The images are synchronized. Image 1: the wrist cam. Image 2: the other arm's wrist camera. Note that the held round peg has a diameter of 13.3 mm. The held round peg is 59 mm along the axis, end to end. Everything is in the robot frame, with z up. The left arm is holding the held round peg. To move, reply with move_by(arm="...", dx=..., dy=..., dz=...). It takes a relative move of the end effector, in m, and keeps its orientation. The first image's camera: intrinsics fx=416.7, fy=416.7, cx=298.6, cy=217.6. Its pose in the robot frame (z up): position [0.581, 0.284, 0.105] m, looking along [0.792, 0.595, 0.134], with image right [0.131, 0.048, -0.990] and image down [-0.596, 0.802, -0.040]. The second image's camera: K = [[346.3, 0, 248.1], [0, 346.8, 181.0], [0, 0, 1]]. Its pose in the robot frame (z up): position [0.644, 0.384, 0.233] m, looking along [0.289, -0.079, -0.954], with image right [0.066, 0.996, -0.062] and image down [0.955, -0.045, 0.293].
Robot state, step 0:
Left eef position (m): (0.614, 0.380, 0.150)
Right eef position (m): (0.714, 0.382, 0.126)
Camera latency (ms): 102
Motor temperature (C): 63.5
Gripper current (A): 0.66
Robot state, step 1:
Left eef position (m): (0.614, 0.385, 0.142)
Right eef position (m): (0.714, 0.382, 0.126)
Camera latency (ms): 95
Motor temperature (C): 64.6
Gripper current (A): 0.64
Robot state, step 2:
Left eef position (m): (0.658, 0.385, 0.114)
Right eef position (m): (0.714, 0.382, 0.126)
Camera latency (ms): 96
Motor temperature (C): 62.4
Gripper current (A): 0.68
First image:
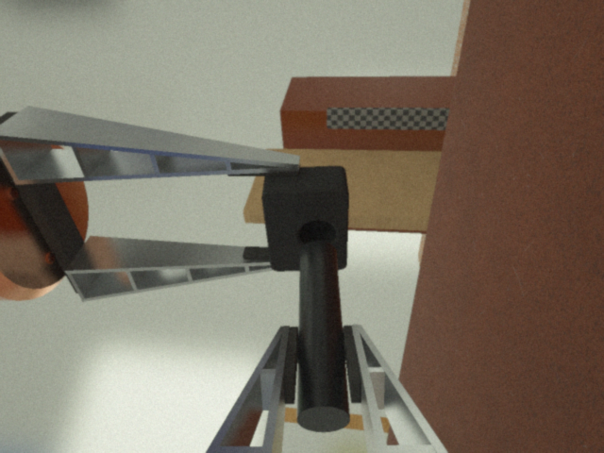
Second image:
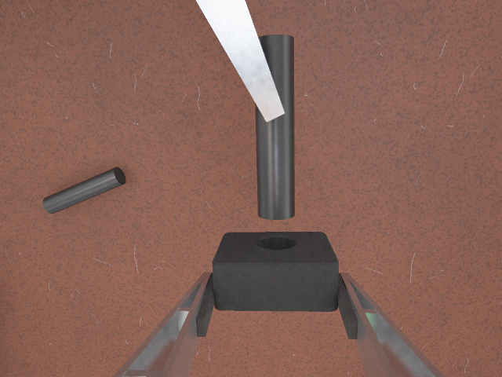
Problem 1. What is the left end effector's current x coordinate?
0.658 m
